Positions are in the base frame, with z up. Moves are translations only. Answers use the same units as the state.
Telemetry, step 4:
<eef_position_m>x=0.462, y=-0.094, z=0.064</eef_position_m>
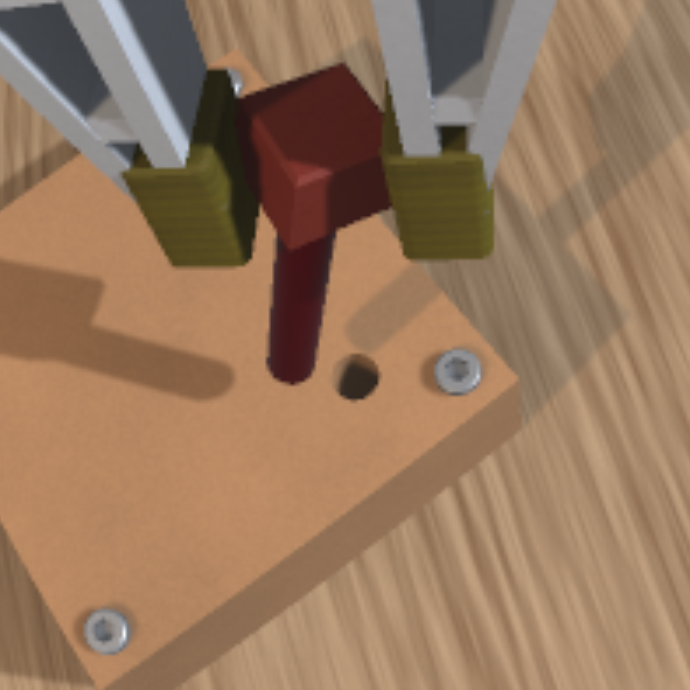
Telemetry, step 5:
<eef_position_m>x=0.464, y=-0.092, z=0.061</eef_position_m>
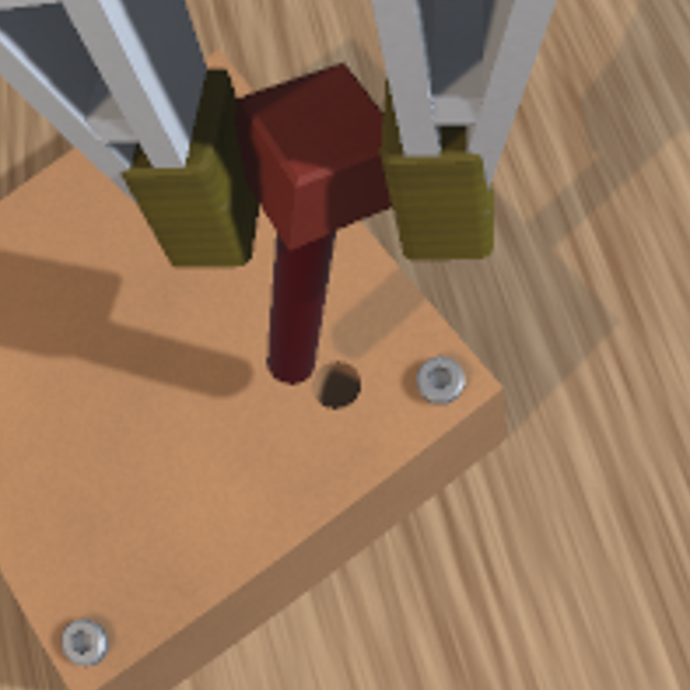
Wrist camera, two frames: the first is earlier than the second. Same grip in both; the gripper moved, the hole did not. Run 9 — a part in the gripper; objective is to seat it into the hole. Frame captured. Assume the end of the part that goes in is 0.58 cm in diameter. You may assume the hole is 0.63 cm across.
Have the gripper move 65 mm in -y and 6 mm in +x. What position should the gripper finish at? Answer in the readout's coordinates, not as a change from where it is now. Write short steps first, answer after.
Now at x=0.464, y=-0.092, z=0.061
Move by x=0.006, y=-0.065, z=0.000
x: 0.464 + 0.006 = 0.470
y: -0.092 - 0.065 = -0.157
z: 0.061 + 0.000 = 0.061
Final answer: x=0.470, y=-0.157, z=0.061
